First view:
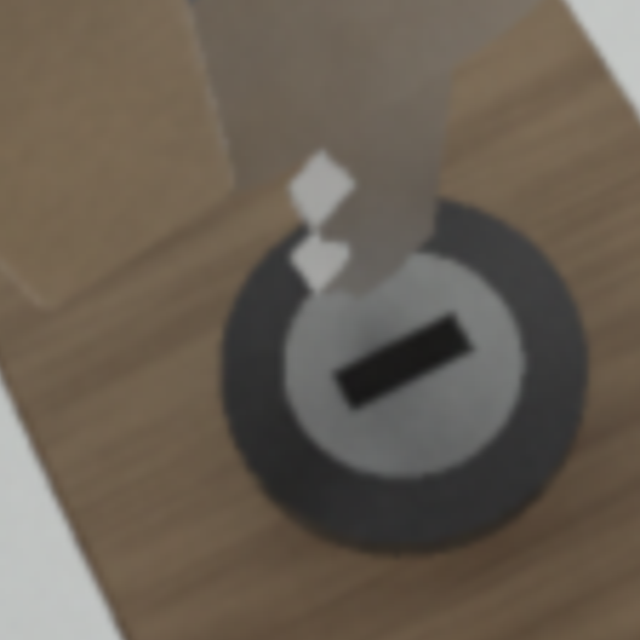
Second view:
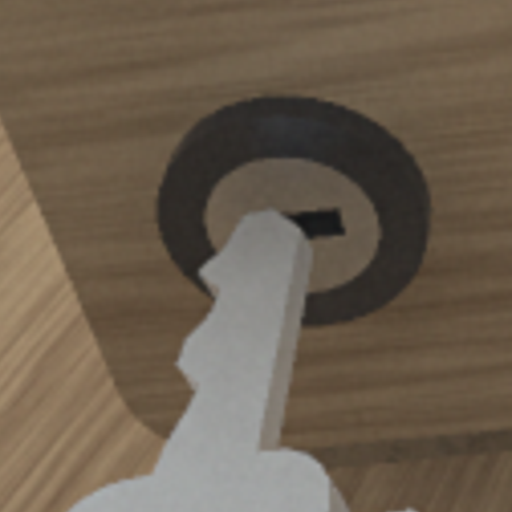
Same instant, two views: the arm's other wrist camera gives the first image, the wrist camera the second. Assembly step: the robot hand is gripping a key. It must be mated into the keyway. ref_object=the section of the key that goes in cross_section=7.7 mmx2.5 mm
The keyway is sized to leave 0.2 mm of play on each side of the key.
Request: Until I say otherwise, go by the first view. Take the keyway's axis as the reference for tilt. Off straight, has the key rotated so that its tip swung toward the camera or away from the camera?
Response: Away from the camera
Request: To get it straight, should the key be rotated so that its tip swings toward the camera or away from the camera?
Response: Toward the camera
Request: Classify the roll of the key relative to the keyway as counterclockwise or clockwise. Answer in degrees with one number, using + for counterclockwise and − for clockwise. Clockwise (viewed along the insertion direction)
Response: 8
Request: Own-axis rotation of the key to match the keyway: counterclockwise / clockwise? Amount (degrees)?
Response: 8° clockwise
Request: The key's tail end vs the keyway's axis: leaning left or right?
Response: Right
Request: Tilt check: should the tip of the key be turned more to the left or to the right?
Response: right
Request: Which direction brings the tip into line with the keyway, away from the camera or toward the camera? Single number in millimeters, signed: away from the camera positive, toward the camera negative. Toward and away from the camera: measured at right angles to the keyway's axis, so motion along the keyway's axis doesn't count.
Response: -3.7
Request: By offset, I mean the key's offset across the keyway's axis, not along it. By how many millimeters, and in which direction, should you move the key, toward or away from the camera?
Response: 3.7 mm toward the camera
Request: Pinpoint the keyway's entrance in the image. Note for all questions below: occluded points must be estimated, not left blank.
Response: (403, 361)
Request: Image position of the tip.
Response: (362, 272)
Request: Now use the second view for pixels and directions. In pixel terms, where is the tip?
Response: (264, 223)
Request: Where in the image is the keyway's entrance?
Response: (292, 226)
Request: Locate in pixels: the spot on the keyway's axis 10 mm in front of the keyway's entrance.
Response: (269, 311)
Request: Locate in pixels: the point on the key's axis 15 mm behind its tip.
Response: (231, 374)
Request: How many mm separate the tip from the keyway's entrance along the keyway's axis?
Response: 4.7 mm
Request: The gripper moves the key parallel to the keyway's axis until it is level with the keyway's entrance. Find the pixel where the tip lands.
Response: (275, 186)
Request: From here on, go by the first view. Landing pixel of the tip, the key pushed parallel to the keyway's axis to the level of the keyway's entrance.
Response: (365, 305)
